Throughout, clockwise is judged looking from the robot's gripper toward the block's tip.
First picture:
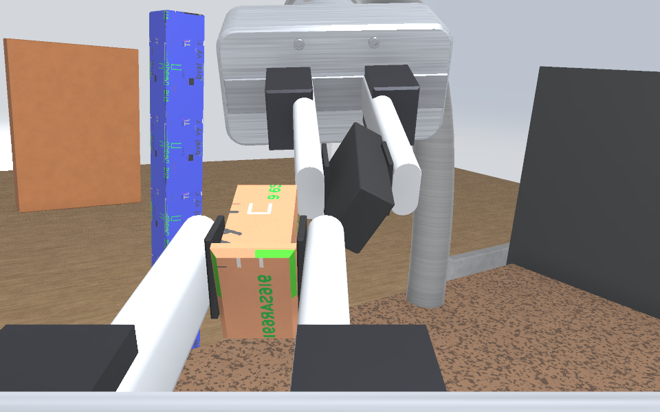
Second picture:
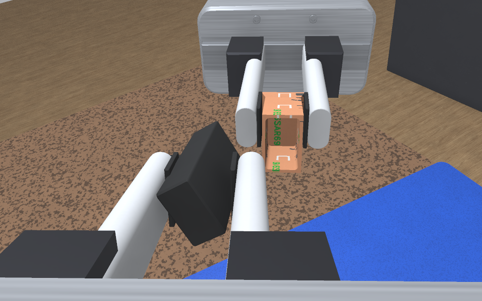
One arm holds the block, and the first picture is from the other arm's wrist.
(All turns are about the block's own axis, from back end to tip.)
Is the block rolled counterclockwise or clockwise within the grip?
Counterclockwise
